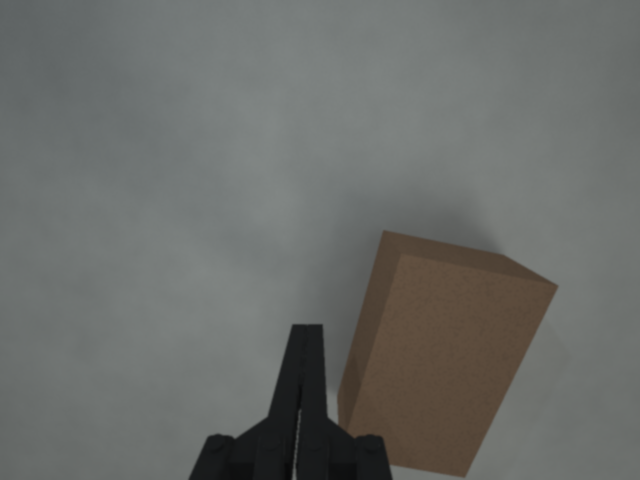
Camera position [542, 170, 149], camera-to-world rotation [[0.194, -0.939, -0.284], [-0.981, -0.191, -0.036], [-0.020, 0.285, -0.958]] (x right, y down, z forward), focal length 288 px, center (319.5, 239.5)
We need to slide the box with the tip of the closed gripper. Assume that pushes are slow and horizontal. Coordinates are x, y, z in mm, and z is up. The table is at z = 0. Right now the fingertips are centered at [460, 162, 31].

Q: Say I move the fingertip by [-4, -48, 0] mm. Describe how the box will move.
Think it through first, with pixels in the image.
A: The push goes from [307, 334] to [402, 358].
In the image, it goes mostly right.
The center of mass is at [423, 353]. Projected to the push's height, it's at [431, 368].
The push's line passes through the center of mass.
Pushing right, through the center of mass, slides it with almost no turn.
Answer: It slides along with almost no turn.

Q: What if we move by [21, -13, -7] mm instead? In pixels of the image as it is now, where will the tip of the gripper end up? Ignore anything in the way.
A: [342, 292]

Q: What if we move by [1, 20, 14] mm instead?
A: [260, 343]
